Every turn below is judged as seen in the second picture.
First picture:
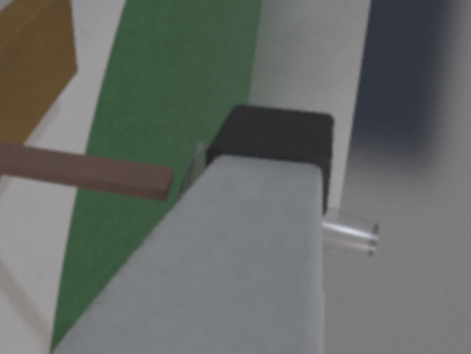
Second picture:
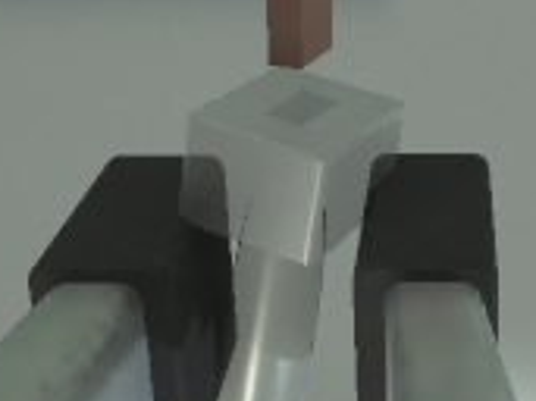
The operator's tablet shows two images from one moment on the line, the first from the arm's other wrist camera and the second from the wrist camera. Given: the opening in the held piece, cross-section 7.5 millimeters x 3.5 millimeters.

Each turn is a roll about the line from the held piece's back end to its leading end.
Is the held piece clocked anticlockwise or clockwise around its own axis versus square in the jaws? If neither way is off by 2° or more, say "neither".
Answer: clockwise
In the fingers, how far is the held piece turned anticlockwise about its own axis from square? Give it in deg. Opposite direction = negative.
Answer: -20
